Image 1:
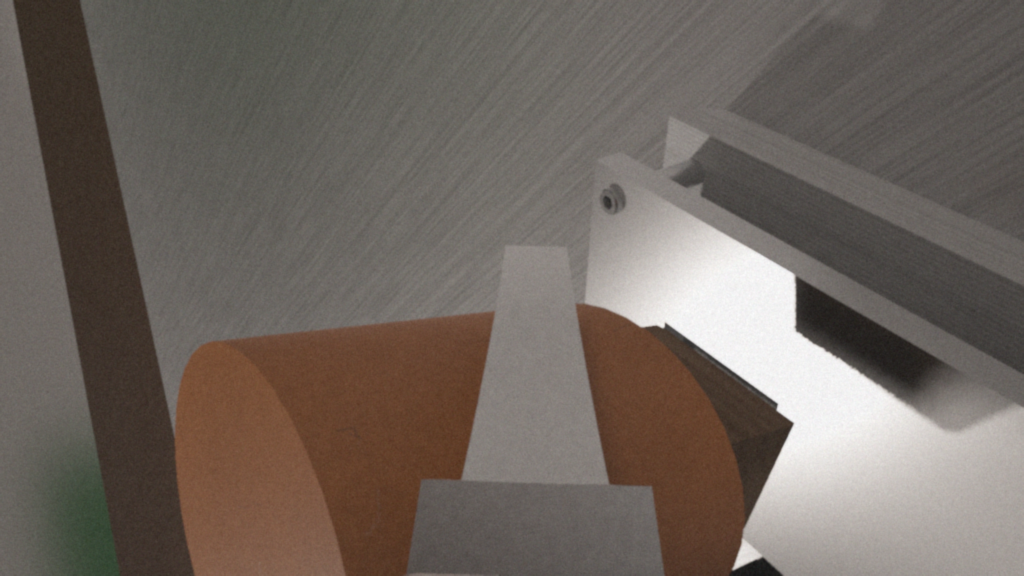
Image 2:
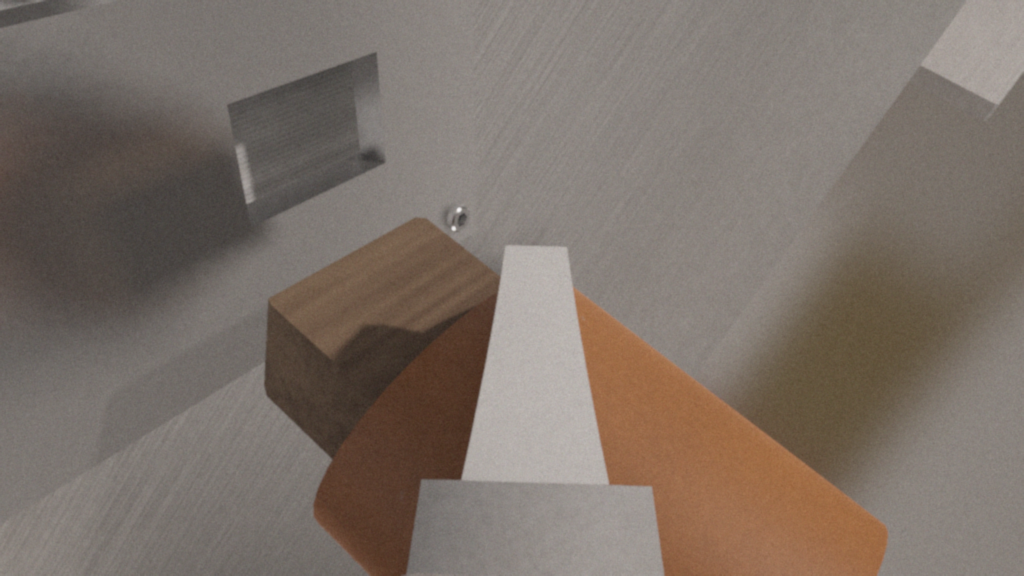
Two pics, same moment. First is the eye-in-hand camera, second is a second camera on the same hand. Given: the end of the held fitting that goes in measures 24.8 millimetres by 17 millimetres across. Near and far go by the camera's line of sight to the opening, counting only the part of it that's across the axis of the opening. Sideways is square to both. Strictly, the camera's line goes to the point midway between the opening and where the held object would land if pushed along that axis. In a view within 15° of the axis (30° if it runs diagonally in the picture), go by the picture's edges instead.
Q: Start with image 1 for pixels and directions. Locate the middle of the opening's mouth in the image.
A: (710, 399)

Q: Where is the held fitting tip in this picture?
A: (704, 420)

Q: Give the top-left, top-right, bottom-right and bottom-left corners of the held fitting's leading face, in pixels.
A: (664, 328), (794, 422), (747, 520), (630, 418)

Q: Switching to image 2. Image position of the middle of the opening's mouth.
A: (315, 137)

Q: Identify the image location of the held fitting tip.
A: (341, 299)

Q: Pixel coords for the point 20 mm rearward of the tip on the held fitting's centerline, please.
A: (454, 397)

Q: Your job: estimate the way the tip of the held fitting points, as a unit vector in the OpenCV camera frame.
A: [-0.74, -0.59, 0.32]

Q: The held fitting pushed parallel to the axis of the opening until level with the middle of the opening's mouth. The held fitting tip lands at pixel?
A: (260, 255)

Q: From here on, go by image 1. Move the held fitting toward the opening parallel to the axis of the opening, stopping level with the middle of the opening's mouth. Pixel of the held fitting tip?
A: (782, 377)

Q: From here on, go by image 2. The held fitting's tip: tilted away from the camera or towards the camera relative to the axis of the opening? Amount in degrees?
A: Towards, 11°

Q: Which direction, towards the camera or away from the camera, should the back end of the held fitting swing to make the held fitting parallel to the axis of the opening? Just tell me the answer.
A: Towards

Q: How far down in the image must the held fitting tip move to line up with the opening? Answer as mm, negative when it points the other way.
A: -18

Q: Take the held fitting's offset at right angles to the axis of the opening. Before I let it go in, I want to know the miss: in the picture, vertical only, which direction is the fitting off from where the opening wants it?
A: Down

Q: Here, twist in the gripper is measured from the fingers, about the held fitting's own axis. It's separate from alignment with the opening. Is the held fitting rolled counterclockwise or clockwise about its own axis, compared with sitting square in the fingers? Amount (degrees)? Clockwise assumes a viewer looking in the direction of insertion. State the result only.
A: 0°

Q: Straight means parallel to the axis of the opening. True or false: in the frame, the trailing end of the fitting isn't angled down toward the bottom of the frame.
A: False

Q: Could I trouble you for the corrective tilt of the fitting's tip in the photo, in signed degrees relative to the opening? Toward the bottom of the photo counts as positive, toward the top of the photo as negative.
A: +13°

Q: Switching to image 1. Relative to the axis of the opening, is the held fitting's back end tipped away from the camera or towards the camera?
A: Towards

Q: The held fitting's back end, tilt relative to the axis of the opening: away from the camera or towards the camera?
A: Towards
